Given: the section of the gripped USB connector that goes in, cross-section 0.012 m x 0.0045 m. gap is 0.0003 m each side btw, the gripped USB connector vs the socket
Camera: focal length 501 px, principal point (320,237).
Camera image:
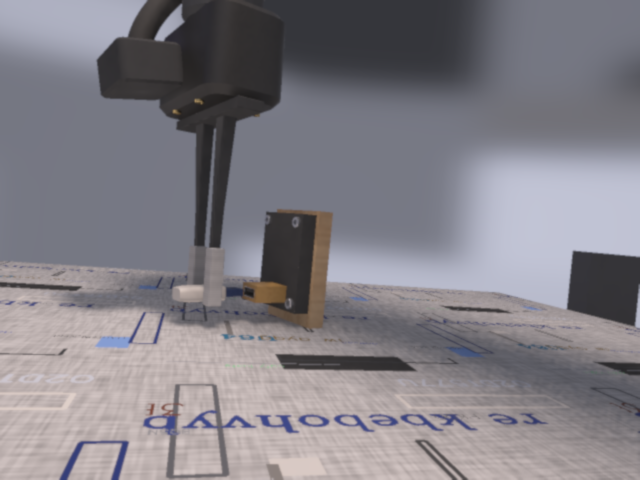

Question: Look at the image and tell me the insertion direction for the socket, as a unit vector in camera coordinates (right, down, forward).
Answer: [0.80, 0.06, 0.60]

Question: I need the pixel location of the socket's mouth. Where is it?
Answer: (249,292)

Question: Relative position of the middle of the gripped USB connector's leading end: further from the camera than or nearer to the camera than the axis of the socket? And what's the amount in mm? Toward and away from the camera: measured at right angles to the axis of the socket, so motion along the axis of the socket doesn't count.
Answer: further, 3 mm

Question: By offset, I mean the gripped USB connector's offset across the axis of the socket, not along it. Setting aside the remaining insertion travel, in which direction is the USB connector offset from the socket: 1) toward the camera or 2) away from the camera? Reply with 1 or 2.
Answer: 2

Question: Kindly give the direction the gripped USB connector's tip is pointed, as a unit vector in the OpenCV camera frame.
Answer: [0.81, 0.02, 0.59]

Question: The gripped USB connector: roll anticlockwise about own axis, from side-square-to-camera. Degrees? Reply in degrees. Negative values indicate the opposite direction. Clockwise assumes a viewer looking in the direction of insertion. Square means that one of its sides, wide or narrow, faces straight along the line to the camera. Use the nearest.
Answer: -8

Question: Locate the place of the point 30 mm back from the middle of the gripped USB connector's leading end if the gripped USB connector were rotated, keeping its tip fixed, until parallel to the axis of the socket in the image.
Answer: (192,291)

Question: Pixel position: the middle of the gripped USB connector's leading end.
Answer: (238,291)

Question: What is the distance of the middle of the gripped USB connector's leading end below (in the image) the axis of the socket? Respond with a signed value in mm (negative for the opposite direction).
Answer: -1

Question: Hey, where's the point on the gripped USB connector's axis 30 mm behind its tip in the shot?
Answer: (192,293)

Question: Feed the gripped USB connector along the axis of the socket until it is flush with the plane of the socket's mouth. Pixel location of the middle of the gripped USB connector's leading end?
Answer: (246,291)
